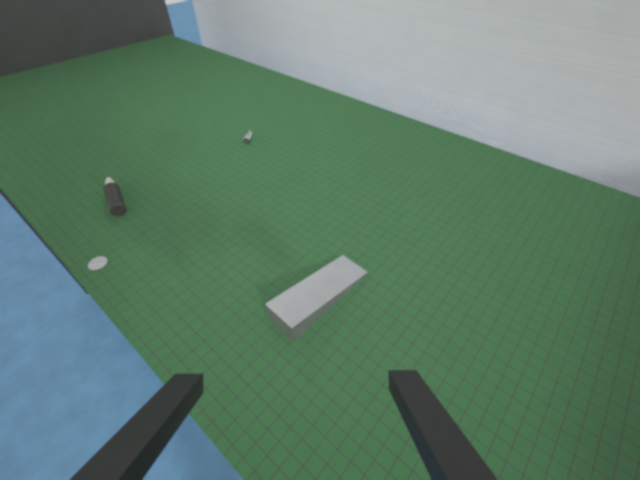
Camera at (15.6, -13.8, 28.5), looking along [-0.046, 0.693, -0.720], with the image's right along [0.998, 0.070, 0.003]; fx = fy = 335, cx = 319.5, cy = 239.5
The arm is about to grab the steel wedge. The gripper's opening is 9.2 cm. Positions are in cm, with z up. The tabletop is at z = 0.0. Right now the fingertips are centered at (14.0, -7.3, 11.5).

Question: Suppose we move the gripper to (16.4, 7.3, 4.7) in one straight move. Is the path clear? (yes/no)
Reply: yes
